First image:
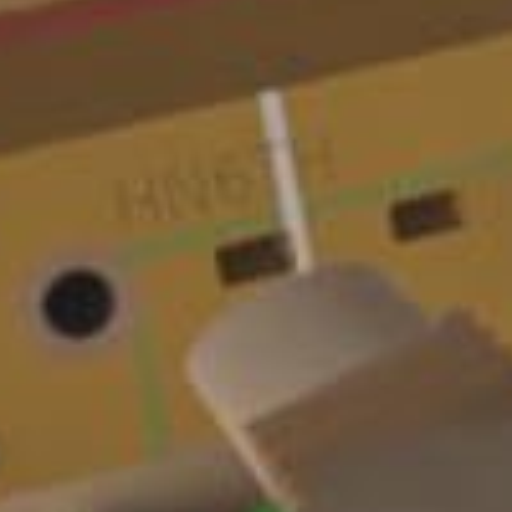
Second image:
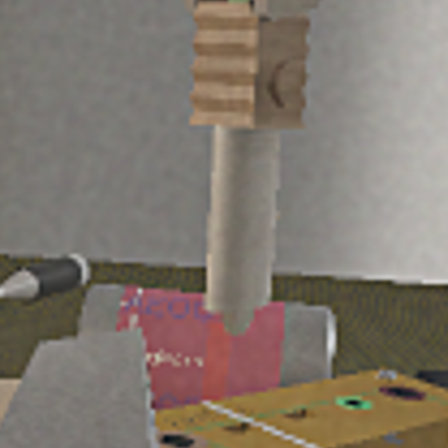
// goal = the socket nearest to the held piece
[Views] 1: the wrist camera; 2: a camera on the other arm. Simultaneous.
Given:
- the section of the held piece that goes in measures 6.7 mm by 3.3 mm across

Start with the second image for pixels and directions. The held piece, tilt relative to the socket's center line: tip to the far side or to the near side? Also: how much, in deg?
near side, 2°
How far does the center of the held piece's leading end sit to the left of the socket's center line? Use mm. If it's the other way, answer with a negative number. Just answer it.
3.1
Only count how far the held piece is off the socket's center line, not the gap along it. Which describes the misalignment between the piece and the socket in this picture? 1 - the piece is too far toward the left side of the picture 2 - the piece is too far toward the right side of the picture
1
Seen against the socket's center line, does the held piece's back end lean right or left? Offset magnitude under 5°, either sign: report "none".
none
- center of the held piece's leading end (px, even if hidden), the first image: (273, 310)
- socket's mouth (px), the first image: (256, 258)
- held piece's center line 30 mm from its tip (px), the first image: (362, 410)
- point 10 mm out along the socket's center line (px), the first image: (282, 291)
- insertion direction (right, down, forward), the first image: [-0.31, -0.36, 0.88]
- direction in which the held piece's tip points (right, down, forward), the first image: [-0.30, -0.31, 0.90]
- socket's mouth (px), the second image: (242, 427)
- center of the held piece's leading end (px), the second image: (236, 333)
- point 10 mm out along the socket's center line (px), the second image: (248, 378)
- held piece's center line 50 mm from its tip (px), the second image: (251, 67)
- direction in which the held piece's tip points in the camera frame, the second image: [-0.04, 0.98, 0.19]
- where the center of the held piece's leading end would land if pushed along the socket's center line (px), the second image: (226, 426)
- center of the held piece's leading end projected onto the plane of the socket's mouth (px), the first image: (225, 247)
